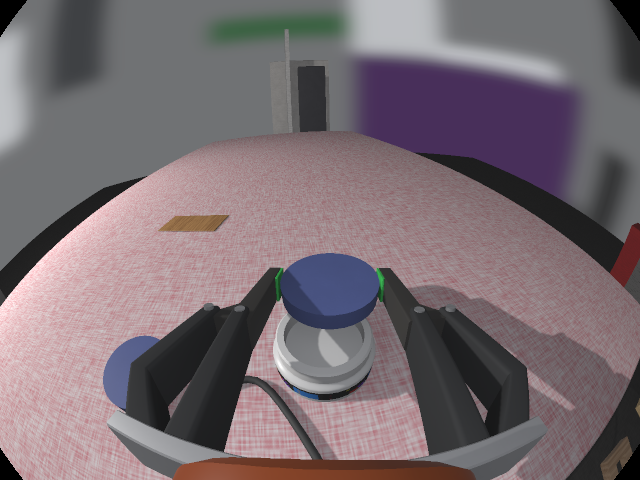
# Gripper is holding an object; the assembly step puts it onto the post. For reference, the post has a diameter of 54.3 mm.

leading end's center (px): [329, 293]
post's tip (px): [324, 332]
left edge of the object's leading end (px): [283, 293]
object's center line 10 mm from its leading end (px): [329, 281]
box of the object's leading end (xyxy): [282, 266, 377, 329]
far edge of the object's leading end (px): [329, 266]
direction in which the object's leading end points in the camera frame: [0.03, 0.87, 0.49]
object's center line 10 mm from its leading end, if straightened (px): [329, 281]
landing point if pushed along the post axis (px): [329, 294]

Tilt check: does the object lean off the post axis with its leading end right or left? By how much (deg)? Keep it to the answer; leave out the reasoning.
right, 1 deg

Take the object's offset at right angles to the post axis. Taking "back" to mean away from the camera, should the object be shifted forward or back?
forward

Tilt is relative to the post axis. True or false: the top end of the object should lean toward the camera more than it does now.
True

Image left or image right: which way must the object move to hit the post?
Image left

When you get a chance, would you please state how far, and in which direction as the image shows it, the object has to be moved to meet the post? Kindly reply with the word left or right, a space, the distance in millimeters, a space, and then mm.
left 3.4 mm
